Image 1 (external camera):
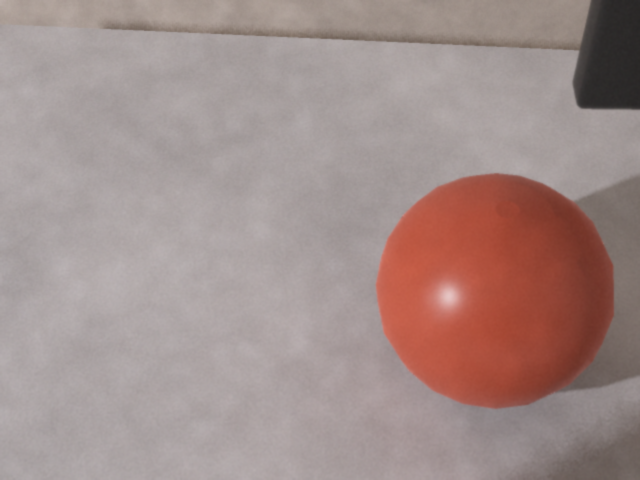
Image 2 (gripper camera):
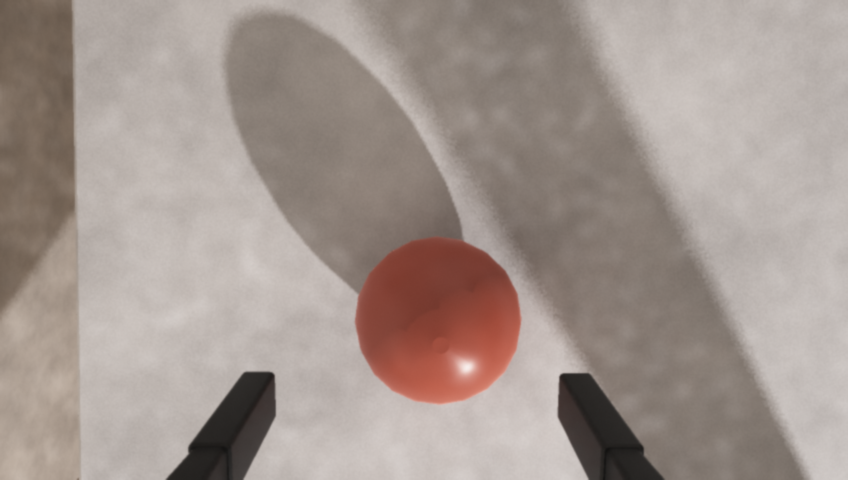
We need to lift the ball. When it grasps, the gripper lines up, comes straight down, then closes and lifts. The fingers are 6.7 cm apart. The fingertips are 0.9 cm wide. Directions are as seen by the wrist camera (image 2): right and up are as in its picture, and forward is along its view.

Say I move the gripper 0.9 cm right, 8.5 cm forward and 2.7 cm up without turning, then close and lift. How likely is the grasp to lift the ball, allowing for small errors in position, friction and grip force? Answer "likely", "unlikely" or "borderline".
borderline
